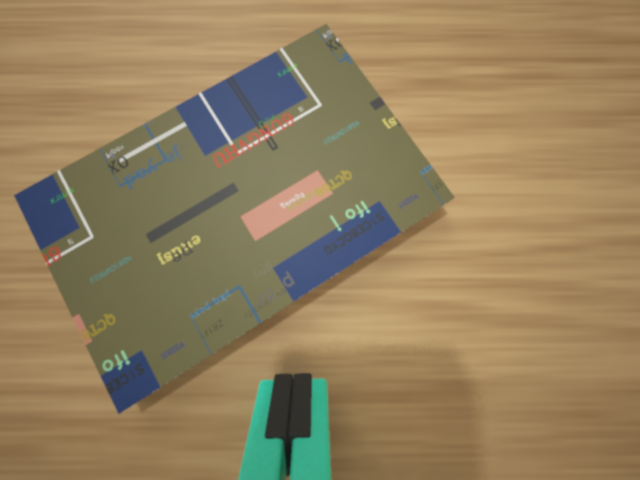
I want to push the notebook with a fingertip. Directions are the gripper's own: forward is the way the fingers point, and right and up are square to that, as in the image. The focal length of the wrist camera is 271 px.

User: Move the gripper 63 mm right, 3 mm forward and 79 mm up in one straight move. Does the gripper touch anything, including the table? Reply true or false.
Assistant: false

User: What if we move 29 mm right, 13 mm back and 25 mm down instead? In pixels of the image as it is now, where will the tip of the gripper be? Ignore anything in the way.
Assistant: (377, 474)

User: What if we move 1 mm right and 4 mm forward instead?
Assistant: (298, 382)

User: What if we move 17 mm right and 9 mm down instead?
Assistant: (341, 409)
